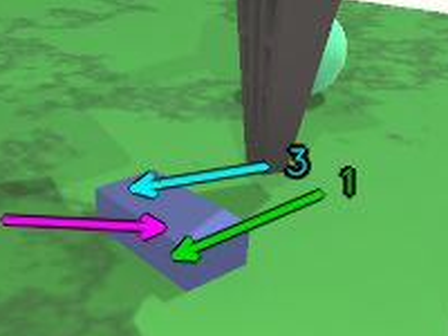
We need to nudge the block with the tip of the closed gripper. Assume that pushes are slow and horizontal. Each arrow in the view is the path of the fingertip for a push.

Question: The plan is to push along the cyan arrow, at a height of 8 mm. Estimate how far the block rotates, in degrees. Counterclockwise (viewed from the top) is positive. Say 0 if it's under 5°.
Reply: 27
